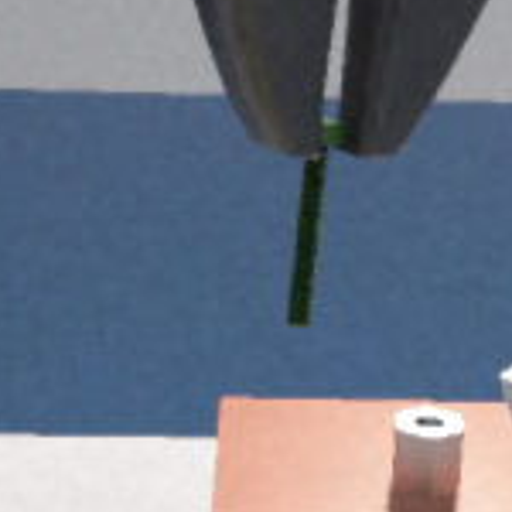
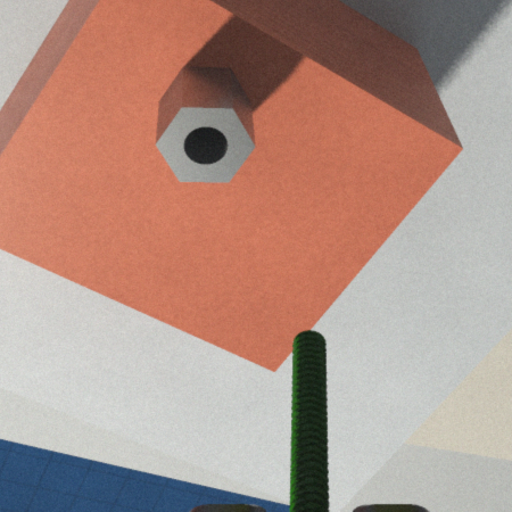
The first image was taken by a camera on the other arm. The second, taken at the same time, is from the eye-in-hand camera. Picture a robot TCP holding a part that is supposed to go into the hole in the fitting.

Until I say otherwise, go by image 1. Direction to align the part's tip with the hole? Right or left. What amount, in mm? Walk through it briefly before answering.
Tip at (297, 323), hole at (429, 422)
Gap along the axis ≈ 12.1 mm
Pushed straight in, it lands at (295, 394)
Its miss has a component of 135.1 px left
Scale that way ≈ 6.3 px/mm
Offset = 135.1 / 6.3 = 21.4 mm
=> right, 21.4 mm
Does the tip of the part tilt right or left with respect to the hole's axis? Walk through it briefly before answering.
Tip at (297, 323)
20 mm back along its center line: (311, 200)
If it were straight, that would be at (300, 200)
The difference has a component of 10.1 px right
At about 6.61 px/mm, that's 10.1 / 6.61 = 1.5 mm
Its tail end leans asin(1.5 / 20) = 4° that way, so its tip points left
=> left
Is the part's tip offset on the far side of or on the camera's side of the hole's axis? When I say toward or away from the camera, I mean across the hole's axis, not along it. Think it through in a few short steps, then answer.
Image 1: tip at (297, 323), hole at (429, 422)
Image 2: tip at (309, 341), hole at (205, 145)
Let g be the gap along the axis, d the offset away from image 1's camera, and s the offset to the right in image 1
s ≈ -21.5 mm
In image 1 it looks 14.2 mm out along the axis: 0.92 g + 0.4 d + 0.02 s = 14.2
In image 2 it looks 12.0 mm across the axis (right is positive): -0.59 d - 0.8 s = 12.0
Solving: g = 12.1 mm, d = 8.8 mm
=> far side
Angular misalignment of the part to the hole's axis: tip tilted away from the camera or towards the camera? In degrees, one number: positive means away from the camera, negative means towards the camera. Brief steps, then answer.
If it were straight, the part would be seen about 70° from end-on
It's seen about 74° from end-on
Its tail end leans 74 - 70 = 4° away from the camera, so its tip points towards the camera
=> -4
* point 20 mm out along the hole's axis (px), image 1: (437, 302)
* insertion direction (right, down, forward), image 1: [-0.09, 0.92, 0.38]
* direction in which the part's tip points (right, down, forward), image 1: [-0.16, 0.93, 0.32]
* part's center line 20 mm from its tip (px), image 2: (309, 481)
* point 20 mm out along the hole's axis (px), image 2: (206, 248)
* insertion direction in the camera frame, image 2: [-0.10, -0.45, 0.89]
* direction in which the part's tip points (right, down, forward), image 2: [0.00, -0.45, 0.89]
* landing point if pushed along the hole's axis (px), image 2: (300, 276)
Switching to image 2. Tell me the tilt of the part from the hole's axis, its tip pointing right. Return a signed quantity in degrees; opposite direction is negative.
6
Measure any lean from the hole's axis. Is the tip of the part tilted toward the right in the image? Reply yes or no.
yes
